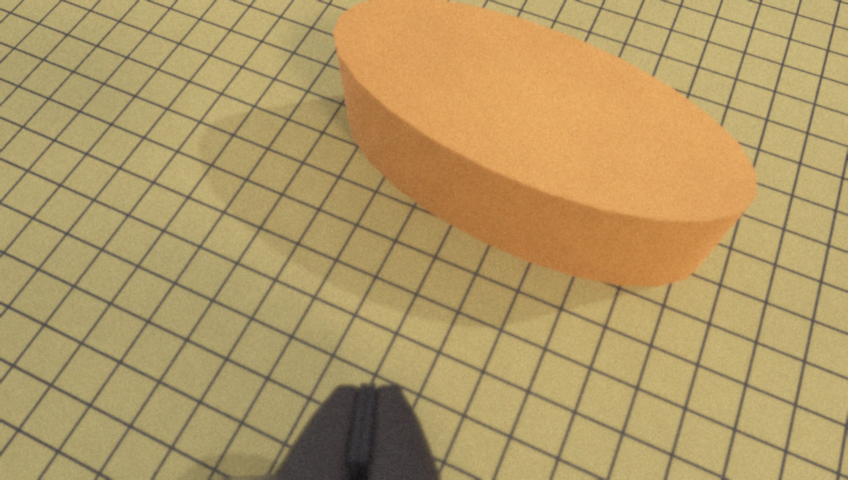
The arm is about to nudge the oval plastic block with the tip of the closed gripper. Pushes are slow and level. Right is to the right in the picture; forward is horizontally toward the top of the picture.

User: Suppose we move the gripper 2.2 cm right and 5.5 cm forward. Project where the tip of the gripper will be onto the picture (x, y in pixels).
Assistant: (486, 137)

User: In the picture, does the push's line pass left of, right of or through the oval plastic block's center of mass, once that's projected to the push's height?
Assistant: Left of it

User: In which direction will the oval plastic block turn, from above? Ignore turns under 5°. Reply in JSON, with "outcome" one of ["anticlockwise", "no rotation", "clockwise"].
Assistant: {"outcome": "clockwise"}

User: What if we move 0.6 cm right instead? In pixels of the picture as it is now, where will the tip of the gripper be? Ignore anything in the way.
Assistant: (405, 404)
